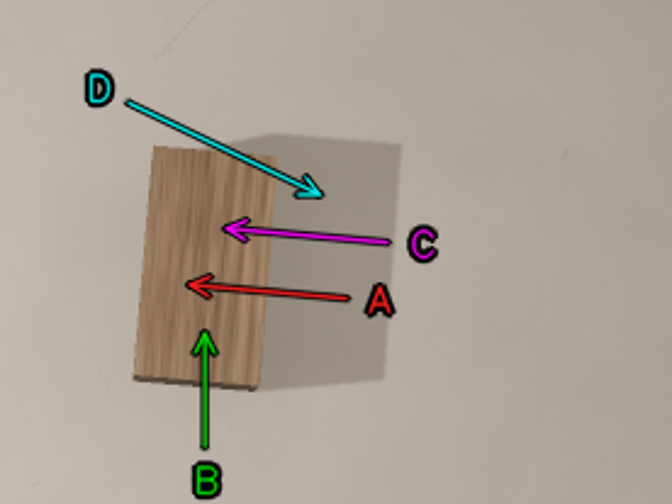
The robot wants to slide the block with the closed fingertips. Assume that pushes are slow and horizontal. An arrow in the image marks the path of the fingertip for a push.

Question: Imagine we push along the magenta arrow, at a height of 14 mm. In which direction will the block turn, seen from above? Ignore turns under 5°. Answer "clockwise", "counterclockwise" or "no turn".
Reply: counterclockwise
